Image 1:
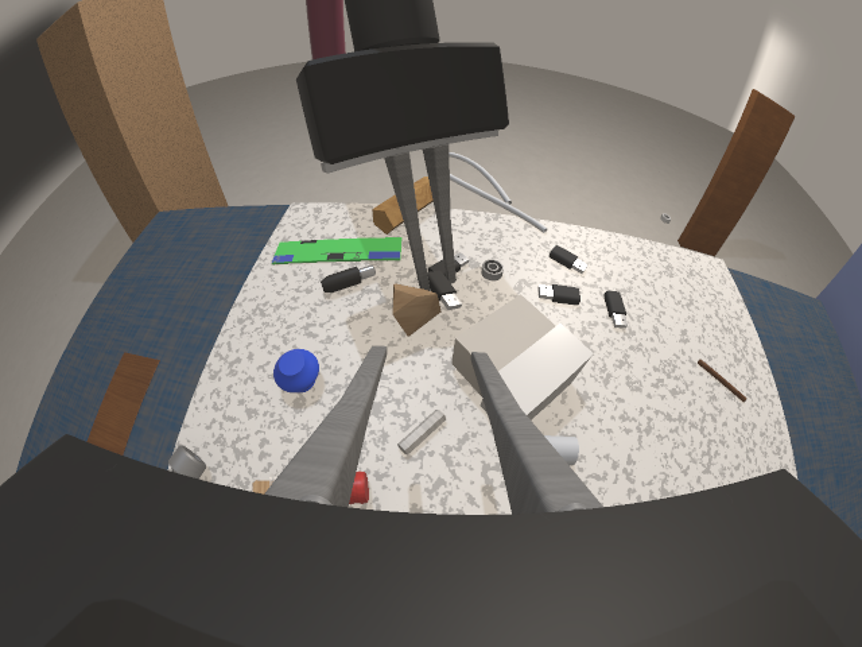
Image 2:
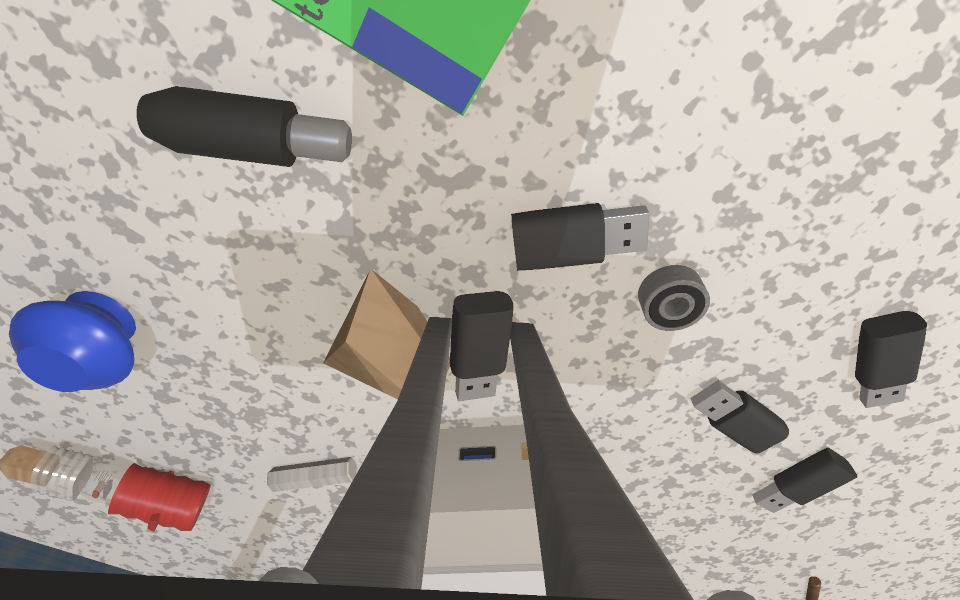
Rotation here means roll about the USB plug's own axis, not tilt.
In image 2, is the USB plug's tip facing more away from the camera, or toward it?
Away
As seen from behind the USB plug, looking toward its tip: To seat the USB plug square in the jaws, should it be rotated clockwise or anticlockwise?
Clockwise
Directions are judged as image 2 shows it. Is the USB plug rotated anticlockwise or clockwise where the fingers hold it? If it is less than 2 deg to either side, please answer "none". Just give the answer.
Anticlockwise
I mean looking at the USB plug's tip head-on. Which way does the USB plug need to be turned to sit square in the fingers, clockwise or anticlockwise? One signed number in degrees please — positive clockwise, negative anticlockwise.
-15.5
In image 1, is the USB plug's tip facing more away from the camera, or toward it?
Toward
